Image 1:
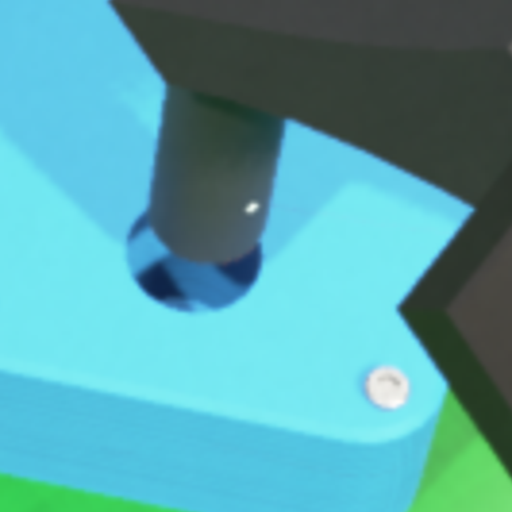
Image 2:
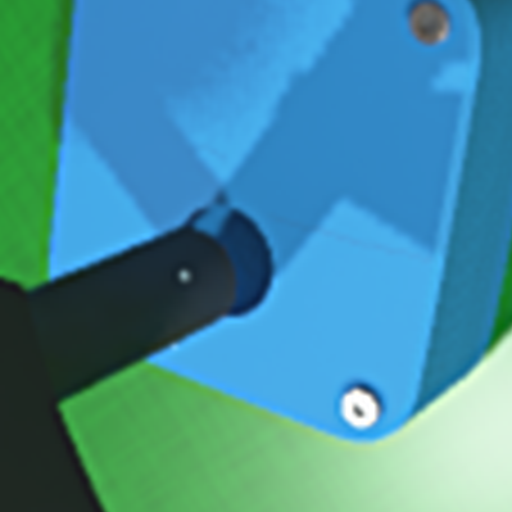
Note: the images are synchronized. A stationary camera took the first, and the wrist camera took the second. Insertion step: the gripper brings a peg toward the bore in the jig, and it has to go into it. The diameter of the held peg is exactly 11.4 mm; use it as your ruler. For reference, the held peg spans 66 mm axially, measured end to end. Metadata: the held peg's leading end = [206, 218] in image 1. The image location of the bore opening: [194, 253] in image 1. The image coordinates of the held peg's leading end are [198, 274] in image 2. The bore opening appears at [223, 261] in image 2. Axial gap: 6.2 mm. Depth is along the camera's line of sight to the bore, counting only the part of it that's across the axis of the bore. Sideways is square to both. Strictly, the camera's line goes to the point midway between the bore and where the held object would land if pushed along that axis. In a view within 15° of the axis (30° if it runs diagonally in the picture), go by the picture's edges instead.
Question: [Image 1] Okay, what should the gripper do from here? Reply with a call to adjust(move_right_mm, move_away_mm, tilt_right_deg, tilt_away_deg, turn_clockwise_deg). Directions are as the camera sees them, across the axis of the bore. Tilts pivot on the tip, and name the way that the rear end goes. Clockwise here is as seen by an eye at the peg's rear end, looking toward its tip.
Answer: adjust(-0.6, -0.3, 0, 0, 0)
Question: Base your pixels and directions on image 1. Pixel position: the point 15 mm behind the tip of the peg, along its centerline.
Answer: [220, 134]
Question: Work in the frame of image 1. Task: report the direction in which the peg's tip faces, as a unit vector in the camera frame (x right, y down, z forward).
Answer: [-0.08, 0.48, 0.88]
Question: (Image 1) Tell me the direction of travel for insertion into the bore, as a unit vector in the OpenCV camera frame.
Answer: [-0.08, 0.48, 0.87]
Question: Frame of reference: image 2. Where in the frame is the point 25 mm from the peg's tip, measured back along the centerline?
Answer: [59, 338]
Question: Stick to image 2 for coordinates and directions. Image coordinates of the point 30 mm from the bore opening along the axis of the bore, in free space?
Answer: [61, 335]
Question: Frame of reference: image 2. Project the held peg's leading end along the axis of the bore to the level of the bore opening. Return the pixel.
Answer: [228, 260]
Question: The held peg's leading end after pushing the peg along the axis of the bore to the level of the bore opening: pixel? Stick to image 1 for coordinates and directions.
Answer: [200, 252]
